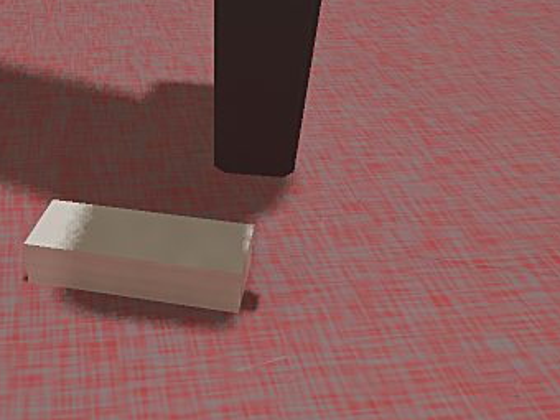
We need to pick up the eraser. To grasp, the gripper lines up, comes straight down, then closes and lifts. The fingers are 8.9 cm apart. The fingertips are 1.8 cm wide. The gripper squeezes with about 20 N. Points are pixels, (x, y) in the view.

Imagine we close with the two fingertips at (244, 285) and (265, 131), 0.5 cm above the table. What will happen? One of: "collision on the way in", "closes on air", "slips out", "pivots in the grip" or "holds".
collision on the way in
